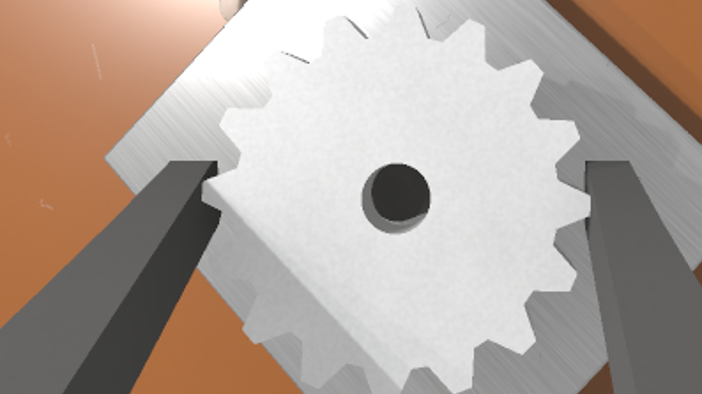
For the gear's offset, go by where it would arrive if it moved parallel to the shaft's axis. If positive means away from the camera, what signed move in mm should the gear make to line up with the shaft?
+3 mm

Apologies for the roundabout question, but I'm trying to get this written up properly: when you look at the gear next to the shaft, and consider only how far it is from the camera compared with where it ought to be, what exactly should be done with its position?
Move it farther from the camera

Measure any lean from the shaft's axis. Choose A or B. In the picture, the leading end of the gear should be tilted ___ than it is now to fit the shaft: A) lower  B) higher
A

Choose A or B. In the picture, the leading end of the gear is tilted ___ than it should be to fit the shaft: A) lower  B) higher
B

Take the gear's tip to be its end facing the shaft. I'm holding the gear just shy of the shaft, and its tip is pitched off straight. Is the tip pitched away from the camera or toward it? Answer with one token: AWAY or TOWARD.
AWAY
